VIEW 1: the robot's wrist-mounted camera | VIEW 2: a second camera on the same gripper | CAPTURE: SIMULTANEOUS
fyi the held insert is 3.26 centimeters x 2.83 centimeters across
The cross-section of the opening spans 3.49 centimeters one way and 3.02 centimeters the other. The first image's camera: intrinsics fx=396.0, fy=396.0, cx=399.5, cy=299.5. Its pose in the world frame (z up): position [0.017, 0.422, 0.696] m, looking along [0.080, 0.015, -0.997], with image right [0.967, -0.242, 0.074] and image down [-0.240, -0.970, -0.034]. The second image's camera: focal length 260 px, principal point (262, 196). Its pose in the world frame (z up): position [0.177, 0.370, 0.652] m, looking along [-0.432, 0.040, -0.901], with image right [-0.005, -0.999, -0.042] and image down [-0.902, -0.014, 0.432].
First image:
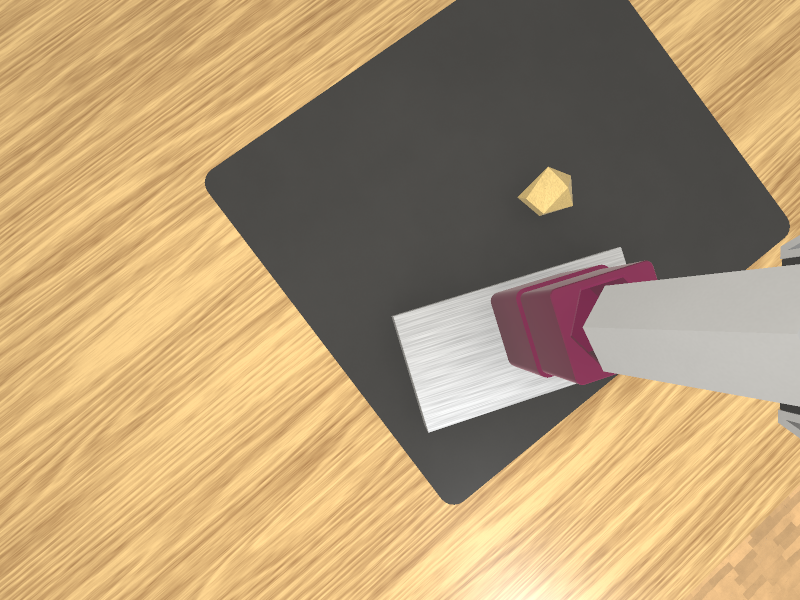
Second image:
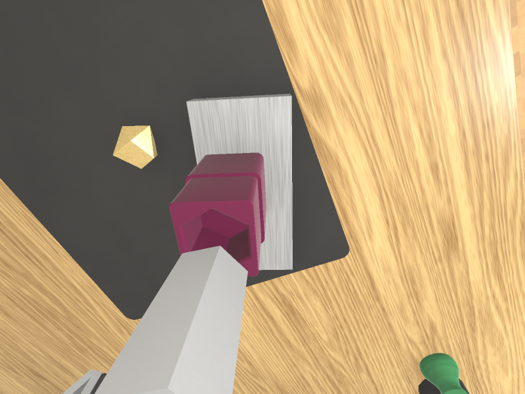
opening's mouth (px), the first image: (615, 322)
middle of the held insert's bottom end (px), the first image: (625, 329)
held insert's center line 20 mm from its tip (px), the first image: (679, 331)
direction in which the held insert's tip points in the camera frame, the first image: [-0.22, 0.05, 0.97]
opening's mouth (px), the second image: (216, 242)
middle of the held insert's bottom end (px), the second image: (210, 278)
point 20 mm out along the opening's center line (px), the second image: (206, 271)
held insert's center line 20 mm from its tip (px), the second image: (199, 312)
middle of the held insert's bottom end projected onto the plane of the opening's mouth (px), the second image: (218, 254)
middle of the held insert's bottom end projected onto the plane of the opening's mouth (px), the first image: (597, 327)
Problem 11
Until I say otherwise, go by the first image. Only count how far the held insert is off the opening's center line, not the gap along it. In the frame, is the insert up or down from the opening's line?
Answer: It's down from the line in the frame.
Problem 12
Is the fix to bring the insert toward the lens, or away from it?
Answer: Away from the lens, 7 mm.
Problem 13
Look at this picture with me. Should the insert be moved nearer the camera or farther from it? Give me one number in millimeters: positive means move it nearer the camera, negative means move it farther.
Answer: -7 mm
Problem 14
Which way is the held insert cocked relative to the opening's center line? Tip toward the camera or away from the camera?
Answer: toward
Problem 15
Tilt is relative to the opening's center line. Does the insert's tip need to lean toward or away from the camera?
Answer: It needs to lean away from the camera.
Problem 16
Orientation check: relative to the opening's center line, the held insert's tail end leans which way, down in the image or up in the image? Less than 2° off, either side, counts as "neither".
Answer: neither
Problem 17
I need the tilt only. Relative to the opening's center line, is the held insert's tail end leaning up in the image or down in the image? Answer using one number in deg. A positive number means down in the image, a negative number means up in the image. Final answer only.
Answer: -1.1
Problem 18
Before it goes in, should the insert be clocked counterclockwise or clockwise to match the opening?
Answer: counterclockwise
